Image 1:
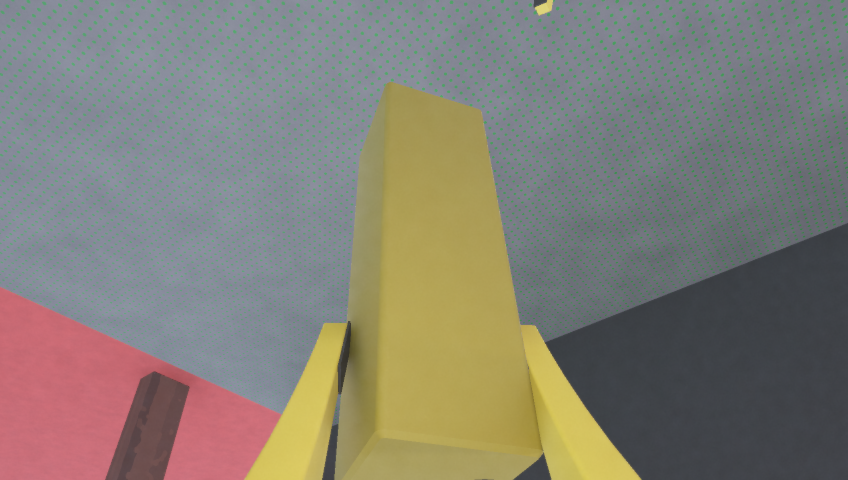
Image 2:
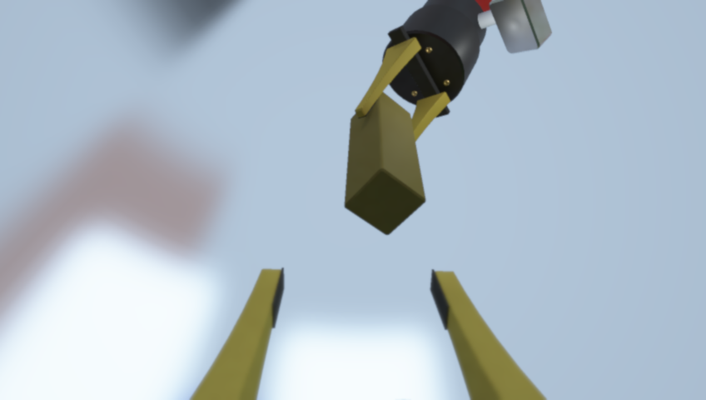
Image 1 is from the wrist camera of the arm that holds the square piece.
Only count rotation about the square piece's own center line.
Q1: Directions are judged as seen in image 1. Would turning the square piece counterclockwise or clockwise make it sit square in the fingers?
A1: counterclockwise
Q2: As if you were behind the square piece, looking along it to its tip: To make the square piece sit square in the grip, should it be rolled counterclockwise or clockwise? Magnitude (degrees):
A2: 19 deg counterclockwise
